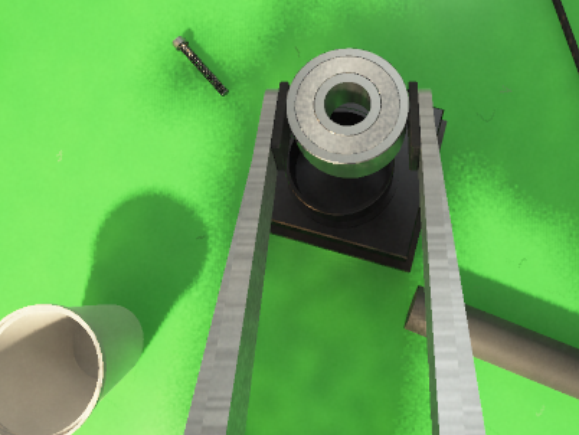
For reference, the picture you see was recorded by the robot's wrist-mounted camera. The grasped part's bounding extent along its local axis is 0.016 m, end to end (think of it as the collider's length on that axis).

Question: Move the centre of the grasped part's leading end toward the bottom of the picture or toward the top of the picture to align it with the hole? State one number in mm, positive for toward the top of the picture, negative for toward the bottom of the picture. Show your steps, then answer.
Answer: Leading end at (350,122), hole at (339,159)
Gap along the axis ≈ 24.3 mm
Pushed straight in, it lands at (354,144)
Its miss has a component of 15.0 px toward the top of the picture
Scale that way ≈ 2.89 px/mm
Offset = 15.0 / 2.89 = 5.2 mm
So: -5.2
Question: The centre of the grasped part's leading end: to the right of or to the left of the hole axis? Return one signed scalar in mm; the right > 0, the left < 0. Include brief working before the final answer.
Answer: Leading end at (350,122), hole at (339,159)
Gap along the axis ≈ 24.3 mm
Pushed straight in, it lands at (354,144)
Its miss has a component of 14.7 px to the right
Scale that way ≈ 2.97 px/mm
Offset = 14.7 / 2.97 = 4.9 mm
So: +4.9
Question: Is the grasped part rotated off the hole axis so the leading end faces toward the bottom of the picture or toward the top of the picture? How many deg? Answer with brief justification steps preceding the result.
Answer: Leading end at (350,122)
10 mm back along its center line: (348,111)
If it were straight, that would be at (348,112)
The difference has a component of 0.7 px toward the top of the picture
At about 3.42 px/mm, that's 0.7 / 3.42 = 0.2 mm
Its back end leans asin(0.2 / 10) = 1° that way, so its leading end points toward the bottom of the picture
So: 1° down
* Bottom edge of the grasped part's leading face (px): (349,178)
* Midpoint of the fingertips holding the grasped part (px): (349,93)
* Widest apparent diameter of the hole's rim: 102 px
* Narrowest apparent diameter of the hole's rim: 98 px
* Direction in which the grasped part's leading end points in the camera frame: [0.00, 0.33, 0.94]
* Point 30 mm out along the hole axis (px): (331,134)
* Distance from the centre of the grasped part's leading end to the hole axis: 7.2 mm
